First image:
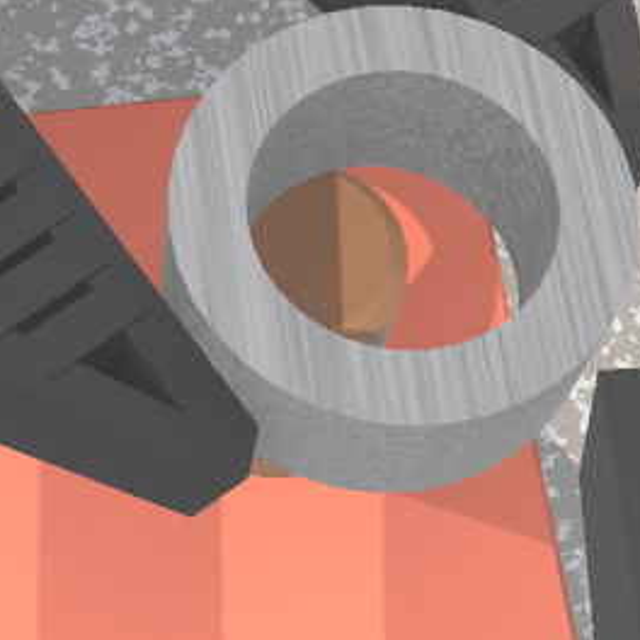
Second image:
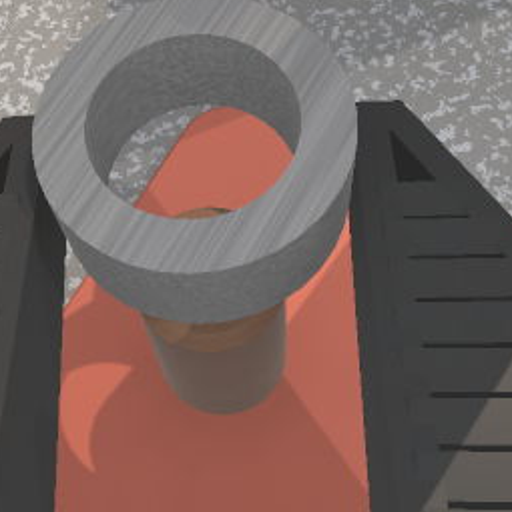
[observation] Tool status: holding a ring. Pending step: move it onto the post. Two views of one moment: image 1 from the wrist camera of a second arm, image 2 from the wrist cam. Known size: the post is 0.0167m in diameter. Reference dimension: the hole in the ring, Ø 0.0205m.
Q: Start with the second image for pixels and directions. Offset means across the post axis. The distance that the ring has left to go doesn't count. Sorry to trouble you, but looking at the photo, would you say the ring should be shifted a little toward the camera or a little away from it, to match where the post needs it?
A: toward
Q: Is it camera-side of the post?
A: No.
